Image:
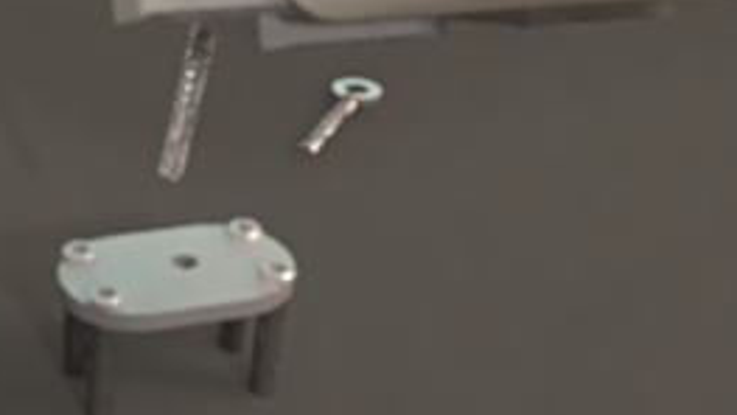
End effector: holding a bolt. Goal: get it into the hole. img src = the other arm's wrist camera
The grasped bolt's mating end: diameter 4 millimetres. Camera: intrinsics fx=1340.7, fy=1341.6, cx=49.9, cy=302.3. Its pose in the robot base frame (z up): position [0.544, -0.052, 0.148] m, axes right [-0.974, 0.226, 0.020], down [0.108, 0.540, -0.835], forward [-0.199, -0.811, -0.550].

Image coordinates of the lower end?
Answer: (169, 173)
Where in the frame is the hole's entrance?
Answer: (184, 261)
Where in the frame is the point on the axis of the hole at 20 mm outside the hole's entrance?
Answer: (193, 160)
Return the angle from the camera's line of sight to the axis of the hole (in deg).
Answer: 59°
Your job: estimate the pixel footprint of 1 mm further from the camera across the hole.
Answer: 2.9
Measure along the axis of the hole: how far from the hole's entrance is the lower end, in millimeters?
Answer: 14 mm
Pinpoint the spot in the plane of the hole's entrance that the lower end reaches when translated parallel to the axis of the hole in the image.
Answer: (164, 244)
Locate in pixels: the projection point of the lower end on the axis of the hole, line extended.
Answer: (191, 189)
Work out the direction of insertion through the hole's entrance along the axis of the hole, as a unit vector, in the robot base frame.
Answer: [0.00, 0.00, -1.00]
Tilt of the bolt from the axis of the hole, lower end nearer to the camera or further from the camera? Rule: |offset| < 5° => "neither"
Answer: neither
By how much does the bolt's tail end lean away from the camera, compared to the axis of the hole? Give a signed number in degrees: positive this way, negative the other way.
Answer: 0
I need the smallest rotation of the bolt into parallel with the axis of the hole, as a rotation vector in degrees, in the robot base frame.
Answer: [3, 7, 0]
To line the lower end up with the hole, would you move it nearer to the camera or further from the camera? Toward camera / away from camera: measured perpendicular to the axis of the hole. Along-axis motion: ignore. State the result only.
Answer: nearer
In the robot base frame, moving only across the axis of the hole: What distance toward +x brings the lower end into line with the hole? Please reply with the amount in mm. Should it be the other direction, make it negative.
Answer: -2
